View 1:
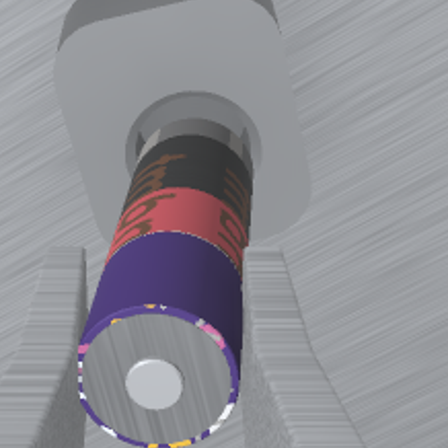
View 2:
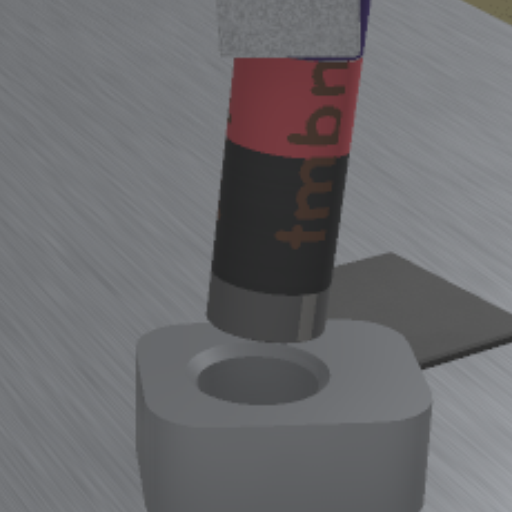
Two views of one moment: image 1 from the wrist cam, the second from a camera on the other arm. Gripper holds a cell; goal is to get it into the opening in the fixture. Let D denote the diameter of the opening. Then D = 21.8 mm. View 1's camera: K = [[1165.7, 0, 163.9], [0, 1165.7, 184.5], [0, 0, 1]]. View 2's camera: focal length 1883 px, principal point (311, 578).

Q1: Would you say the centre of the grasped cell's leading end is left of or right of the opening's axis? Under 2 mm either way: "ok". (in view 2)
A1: ok
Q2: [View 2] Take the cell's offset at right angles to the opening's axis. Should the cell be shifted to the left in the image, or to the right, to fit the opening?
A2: It should be shifted to the left.
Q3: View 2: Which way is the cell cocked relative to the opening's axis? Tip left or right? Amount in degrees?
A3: 5° left
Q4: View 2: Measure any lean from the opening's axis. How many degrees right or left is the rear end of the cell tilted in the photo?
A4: 5° right.
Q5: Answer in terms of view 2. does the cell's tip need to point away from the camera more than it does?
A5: yes
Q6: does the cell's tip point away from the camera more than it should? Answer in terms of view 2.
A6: no
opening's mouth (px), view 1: (193, 154)
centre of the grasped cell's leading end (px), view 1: (195, 172)
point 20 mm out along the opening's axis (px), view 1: (196, 204)
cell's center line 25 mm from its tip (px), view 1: (184, 230)
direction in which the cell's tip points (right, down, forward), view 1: [0.10, -0.38, 0.92]
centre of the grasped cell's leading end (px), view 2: (265, 323)
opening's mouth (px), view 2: (258, 372)
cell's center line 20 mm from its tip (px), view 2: (279, 212)
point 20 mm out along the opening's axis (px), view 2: (261, 267)
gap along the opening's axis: 9.7 mm
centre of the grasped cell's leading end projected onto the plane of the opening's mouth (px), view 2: (263, 373)
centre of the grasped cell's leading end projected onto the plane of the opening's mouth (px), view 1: (194, 149)
